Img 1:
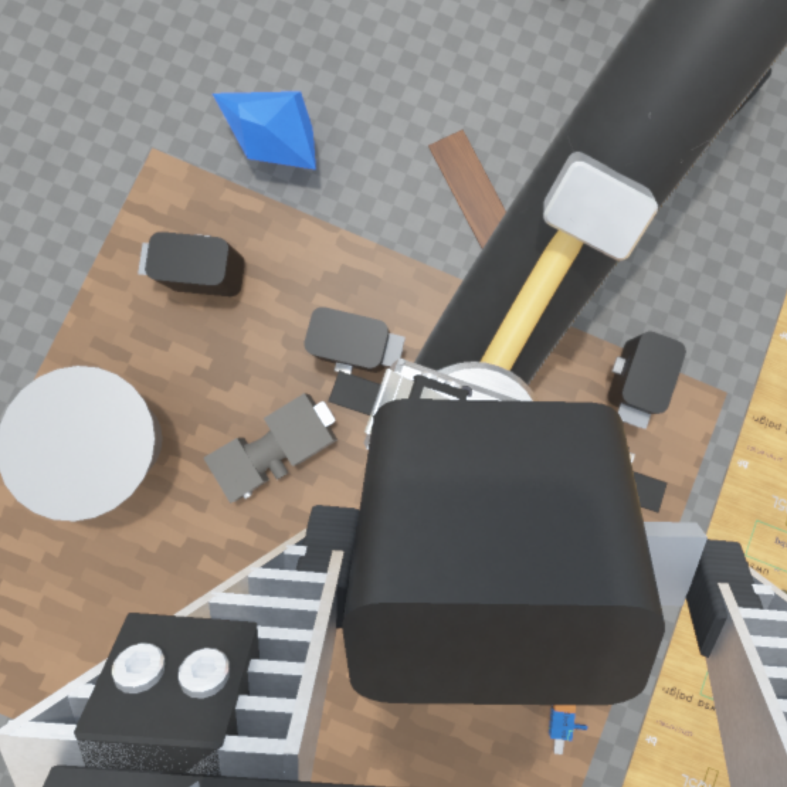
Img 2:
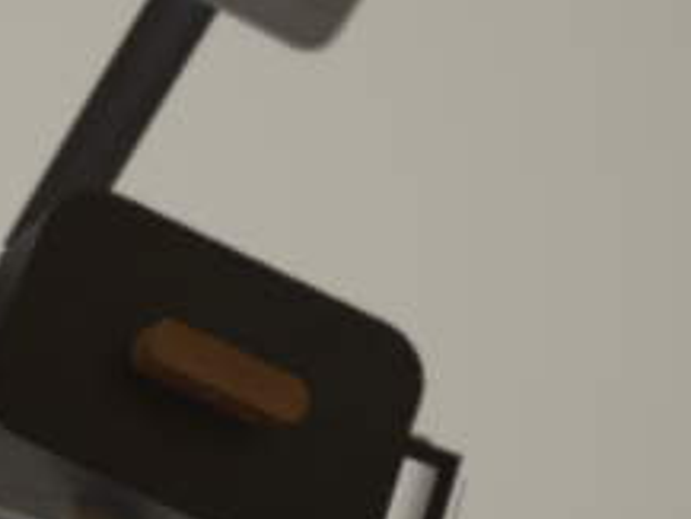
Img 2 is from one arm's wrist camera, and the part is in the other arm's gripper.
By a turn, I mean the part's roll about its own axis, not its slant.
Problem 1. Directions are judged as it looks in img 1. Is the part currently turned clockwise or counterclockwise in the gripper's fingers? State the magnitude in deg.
4.6° counterclockwise
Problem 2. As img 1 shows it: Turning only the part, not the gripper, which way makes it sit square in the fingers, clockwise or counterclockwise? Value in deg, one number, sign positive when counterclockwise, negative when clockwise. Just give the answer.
-4.6
